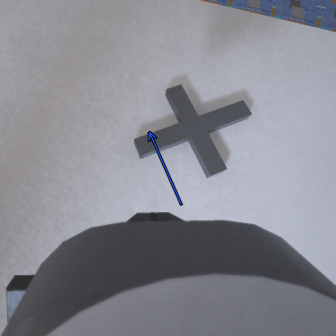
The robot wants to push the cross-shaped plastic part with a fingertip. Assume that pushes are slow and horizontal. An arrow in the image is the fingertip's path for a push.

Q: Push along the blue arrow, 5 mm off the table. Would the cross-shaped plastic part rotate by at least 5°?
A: Yes.
